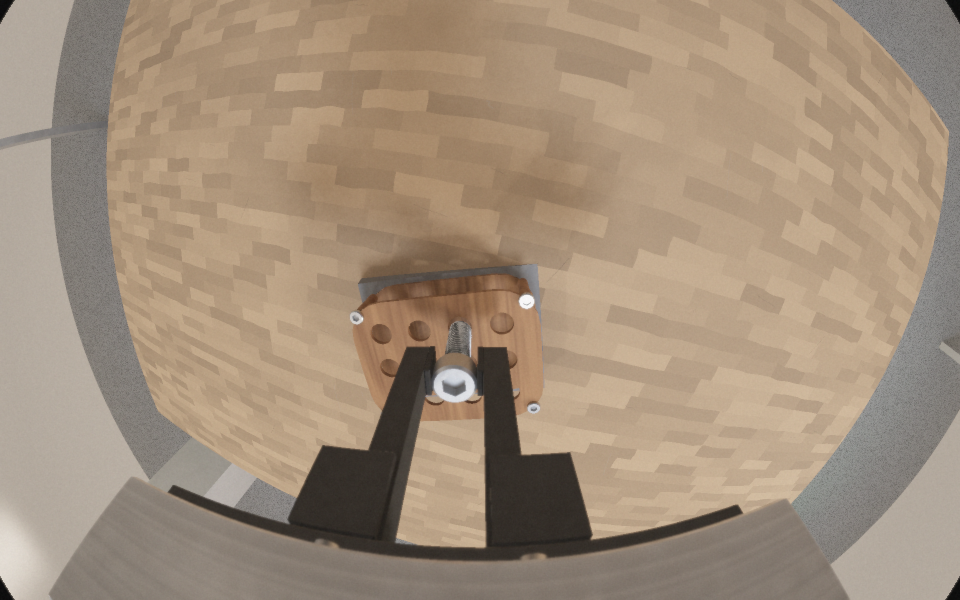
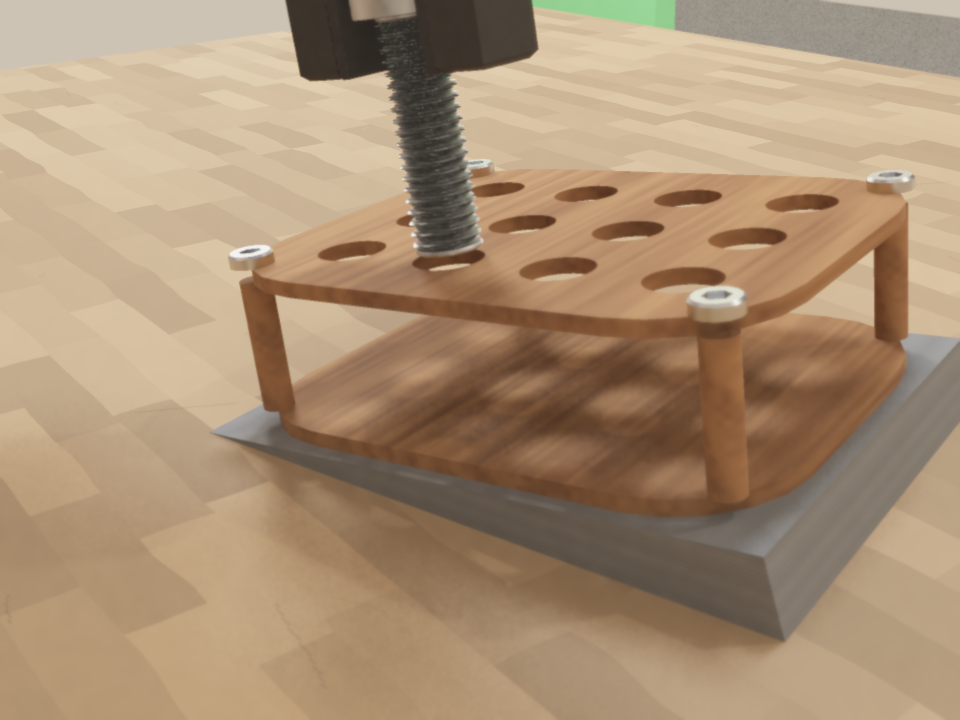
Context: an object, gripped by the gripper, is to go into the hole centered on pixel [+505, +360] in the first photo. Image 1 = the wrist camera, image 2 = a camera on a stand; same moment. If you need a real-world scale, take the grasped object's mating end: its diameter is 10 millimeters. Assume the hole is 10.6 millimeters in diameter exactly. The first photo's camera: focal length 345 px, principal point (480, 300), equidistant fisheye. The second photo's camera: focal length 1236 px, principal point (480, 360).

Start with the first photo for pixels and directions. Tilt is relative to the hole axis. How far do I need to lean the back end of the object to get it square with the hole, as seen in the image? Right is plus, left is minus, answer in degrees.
-3°
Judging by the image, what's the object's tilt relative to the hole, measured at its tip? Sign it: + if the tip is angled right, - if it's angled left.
-3°
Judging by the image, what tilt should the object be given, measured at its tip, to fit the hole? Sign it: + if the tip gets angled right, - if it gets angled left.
3°
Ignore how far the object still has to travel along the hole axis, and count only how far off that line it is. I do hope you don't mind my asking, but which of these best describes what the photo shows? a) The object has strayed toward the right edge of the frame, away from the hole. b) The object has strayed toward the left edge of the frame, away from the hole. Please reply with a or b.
b
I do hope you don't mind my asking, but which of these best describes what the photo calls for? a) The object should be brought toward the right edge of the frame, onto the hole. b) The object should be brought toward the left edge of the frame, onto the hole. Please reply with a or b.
a
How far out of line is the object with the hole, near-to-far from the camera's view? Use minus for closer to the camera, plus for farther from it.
-14.1 mm
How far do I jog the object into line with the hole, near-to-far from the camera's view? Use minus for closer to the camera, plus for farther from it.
+14.1 mm
